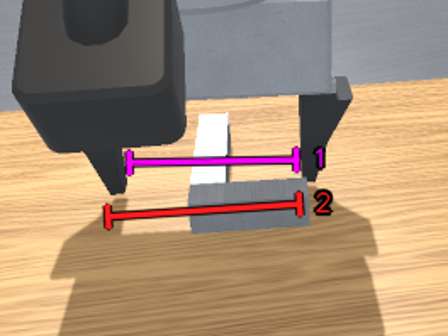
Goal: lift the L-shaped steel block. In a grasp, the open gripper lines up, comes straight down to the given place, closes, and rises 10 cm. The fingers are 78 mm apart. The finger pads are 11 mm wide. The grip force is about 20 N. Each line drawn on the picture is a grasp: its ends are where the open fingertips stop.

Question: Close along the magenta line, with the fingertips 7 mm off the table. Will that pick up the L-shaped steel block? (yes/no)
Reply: yes
